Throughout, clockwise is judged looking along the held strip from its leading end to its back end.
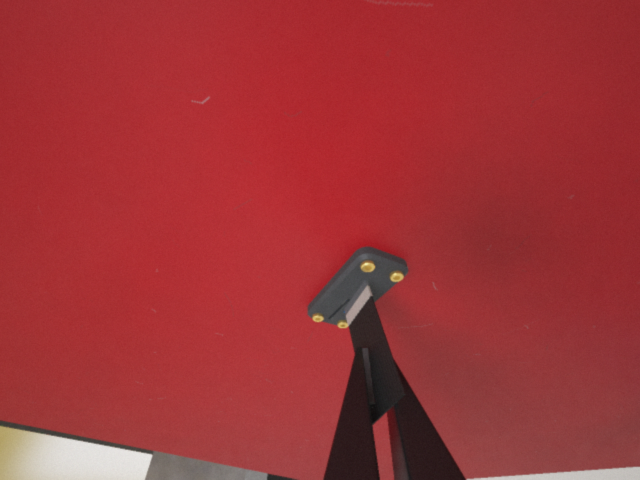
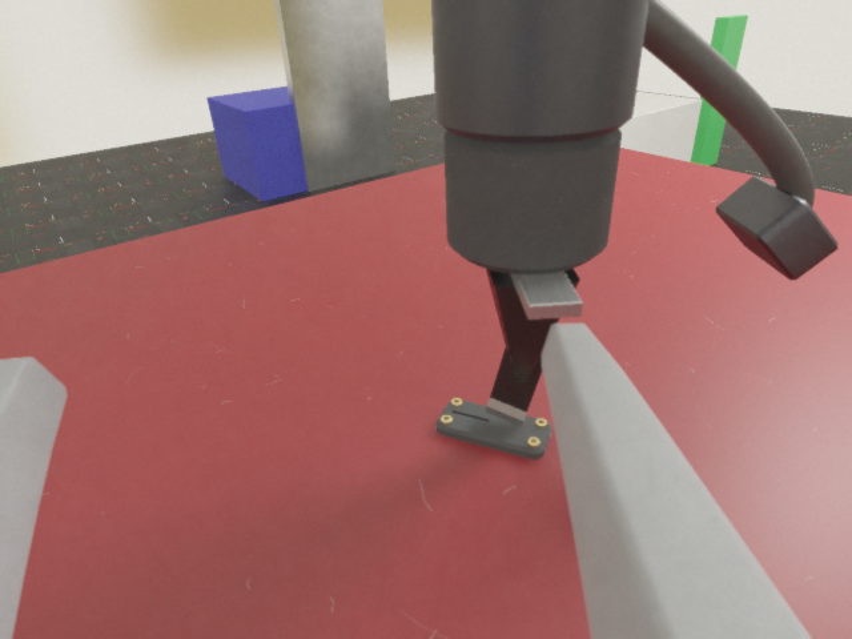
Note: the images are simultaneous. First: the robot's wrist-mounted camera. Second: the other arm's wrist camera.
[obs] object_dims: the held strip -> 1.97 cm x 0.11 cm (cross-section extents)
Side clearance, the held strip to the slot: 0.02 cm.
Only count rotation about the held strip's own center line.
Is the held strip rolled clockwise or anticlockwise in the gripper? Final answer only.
Anticlockwise
